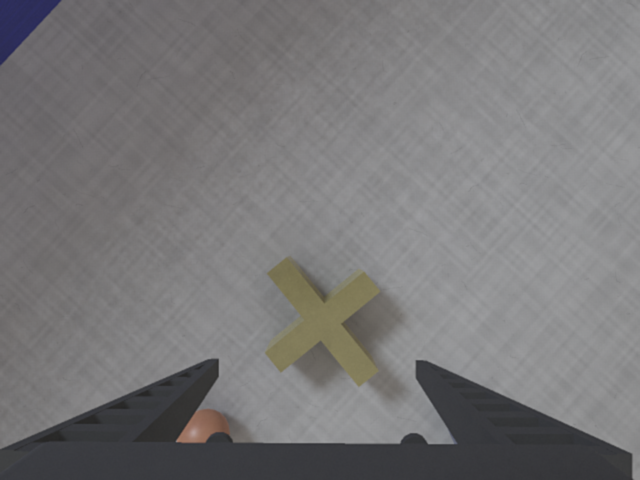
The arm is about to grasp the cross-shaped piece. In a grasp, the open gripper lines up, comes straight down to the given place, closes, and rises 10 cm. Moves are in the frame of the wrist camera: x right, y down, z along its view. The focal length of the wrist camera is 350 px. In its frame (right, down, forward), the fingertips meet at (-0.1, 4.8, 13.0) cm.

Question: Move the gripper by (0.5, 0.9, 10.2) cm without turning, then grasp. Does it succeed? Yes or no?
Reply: No

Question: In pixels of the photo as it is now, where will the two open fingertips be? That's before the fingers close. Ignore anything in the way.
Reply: (271, 325) and (381, 325)

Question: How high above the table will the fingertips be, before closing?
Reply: 3.4 cm

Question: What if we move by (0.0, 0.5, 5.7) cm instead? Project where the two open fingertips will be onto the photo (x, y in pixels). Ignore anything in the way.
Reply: (250, 338) and (386, 339)

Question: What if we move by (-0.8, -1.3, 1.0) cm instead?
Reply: (206, 325) and (389, 327)
